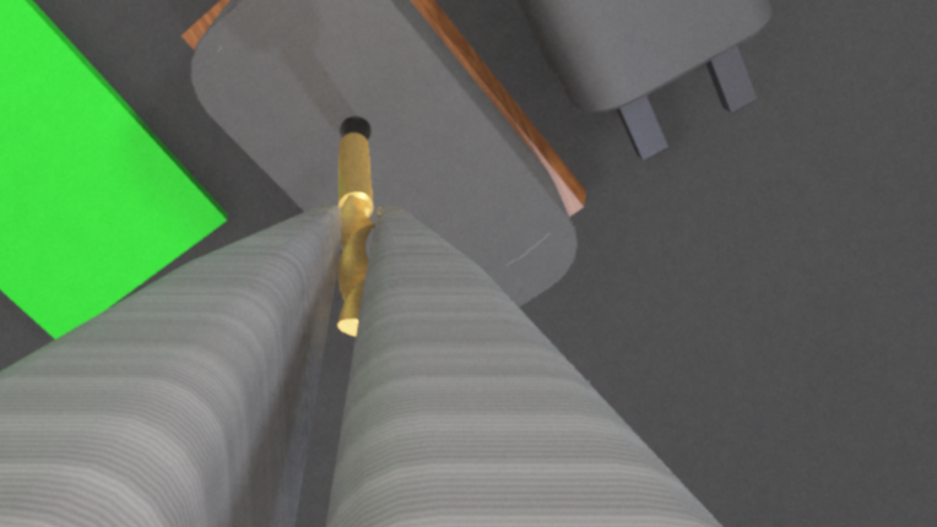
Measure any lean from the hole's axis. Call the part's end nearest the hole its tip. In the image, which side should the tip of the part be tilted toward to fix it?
Right

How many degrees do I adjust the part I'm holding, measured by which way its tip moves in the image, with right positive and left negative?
3°

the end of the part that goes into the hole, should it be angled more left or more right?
right

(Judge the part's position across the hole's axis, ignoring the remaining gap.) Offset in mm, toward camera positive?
-0.8 mm

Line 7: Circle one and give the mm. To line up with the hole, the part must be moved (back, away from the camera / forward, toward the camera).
Forward, toward the camera, 0.8 mm
